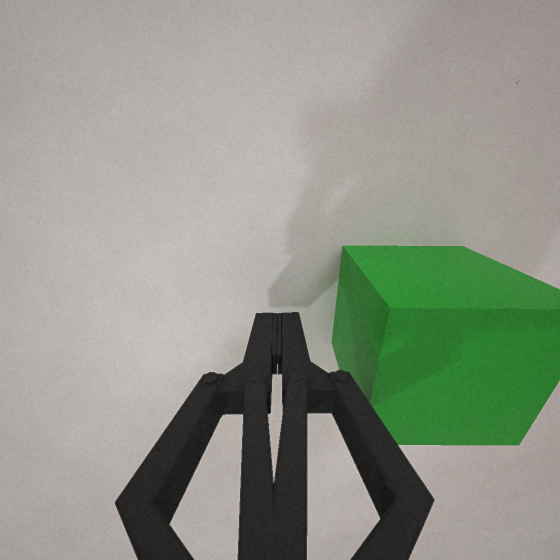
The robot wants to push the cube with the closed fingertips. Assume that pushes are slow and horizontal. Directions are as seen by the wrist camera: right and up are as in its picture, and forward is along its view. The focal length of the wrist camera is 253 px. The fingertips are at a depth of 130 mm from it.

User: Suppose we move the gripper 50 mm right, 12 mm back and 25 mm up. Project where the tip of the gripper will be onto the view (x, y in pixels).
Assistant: (383, 271)

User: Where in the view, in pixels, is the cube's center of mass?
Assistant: (418, 332)

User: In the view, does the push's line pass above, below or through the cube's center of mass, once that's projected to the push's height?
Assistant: Above it

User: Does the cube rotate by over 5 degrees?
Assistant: Yes.
